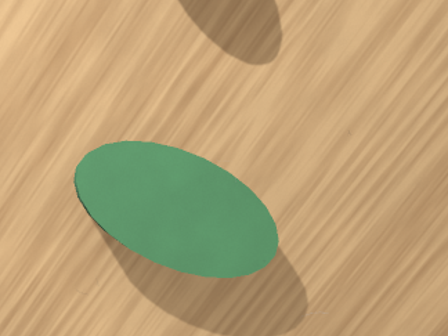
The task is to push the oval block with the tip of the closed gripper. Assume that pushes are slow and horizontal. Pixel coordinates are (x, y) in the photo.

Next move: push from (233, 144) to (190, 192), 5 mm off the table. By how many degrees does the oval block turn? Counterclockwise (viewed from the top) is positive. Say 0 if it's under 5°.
0
